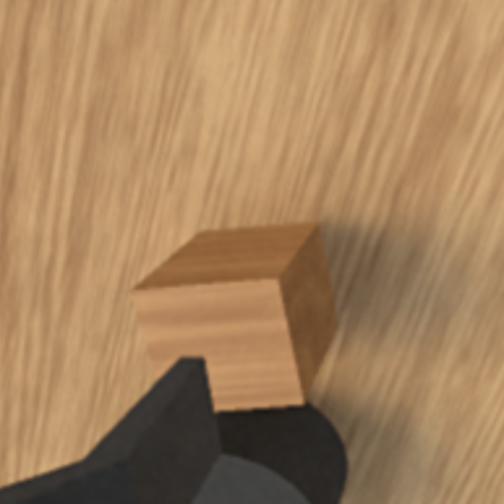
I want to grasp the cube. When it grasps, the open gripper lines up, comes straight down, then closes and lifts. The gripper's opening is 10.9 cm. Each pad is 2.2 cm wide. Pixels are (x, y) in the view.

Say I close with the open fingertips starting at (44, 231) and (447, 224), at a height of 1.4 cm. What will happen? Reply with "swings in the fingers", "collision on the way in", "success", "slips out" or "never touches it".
success
